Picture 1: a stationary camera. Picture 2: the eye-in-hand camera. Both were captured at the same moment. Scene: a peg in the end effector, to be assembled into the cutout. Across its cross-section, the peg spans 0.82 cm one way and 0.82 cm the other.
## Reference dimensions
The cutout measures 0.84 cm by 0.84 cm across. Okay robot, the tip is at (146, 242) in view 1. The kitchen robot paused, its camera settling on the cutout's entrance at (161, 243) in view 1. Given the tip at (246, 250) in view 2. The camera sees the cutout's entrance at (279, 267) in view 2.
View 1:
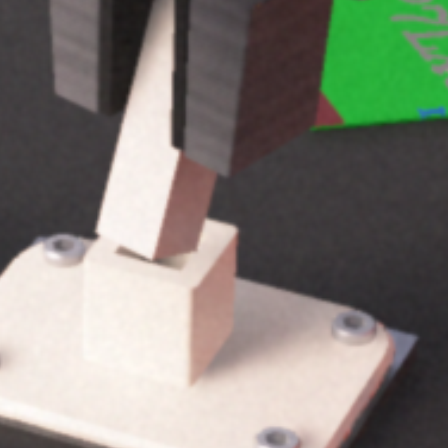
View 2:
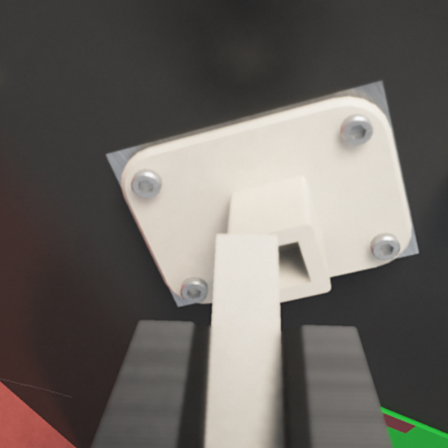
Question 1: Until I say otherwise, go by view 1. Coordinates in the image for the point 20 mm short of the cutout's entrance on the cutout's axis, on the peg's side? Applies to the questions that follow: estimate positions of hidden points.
(165, 98)

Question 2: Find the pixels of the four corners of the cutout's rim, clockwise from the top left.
(141, 216), (208, 234), (181, 271), (113, 253)

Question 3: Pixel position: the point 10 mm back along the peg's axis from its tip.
(167, 159)

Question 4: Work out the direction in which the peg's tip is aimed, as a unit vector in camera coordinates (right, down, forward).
[-0.19, 0.94, 0.29]

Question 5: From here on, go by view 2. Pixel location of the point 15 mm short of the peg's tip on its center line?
(245, 357)

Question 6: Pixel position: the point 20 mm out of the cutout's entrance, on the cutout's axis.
(283, 371)

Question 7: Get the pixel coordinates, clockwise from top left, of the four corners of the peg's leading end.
(216, 234), (277, 234), (274, 266), (217, 265)

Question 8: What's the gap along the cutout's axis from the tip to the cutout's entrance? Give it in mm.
7.0 mm

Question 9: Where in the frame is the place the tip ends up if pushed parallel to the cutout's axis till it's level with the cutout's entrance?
(247, 221)

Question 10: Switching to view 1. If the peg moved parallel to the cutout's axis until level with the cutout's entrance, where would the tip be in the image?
(145, 292)

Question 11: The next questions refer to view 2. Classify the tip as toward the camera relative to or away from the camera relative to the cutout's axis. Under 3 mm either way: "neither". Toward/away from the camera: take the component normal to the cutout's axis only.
toward

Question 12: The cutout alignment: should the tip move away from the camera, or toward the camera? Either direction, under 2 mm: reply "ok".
away

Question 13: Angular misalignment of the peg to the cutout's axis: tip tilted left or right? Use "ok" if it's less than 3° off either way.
ok

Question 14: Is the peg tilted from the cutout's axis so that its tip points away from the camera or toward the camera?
toward

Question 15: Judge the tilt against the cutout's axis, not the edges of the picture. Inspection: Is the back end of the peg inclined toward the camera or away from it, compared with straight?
The back end is inclined 20° away from the camera.

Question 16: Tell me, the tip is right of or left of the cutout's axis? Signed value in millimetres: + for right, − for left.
-4.8

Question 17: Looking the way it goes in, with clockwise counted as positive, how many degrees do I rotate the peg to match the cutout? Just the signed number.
-18

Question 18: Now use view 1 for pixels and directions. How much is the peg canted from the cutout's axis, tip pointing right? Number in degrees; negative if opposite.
-12

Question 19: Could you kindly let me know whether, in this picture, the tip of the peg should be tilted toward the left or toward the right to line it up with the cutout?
The tip should be tilted toward the right.

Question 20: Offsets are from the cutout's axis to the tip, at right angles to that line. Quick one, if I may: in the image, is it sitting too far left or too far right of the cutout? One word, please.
left

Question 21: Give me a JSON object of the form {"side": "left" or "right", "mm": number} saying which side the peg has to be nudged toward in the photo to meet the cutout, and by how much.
{"side": "right", "mm": 1.6}
